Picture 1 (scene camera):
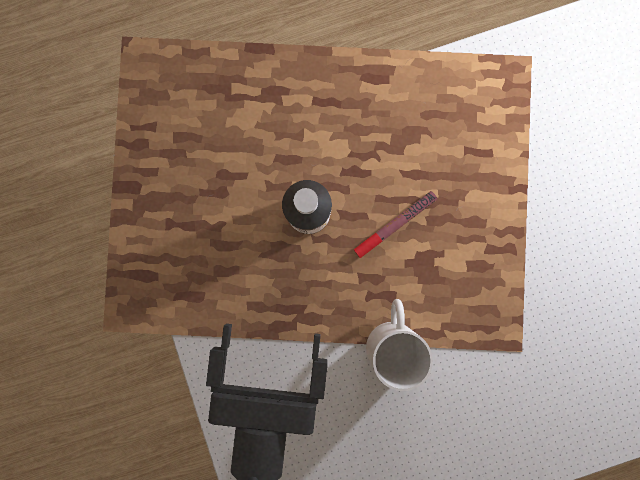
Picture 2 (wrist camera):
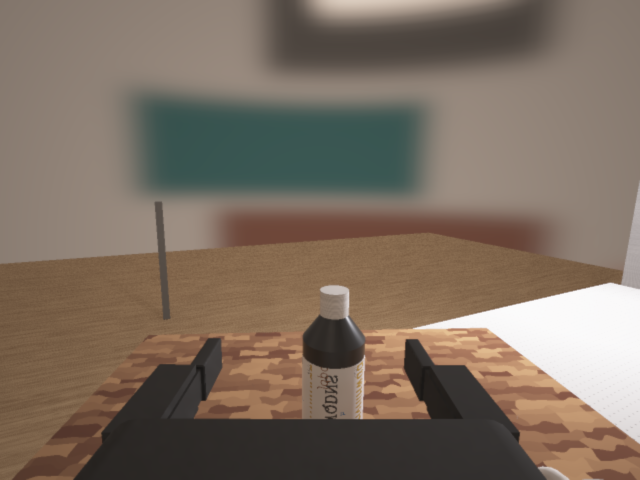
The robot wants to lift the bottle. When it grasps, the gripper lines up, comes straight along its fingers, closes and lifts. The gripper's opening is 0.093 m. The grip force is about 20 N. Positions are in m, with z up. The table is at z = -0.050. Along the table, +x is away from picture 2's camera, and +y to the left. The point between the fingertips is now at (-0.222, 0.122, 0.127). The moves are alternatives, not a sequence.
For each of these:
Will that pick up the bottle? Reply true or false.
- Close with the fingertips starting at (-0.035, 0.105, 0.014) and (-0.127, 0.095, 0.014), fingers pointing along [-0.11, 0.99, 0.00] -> true
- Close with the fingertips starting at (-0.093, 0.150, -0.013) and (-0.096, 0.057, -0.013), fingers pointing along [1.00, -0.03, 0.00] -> false
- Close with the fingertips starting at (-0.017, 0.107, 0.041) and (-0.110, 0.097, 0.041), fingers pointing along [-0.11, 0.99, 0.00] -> true
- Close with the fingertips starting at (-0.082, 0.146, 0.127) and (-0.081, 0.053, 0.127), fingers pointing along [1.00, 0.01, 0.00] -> false
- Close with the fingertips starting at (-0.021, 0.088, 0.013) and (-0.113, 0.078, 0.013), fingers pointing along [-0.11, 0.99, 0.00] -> false
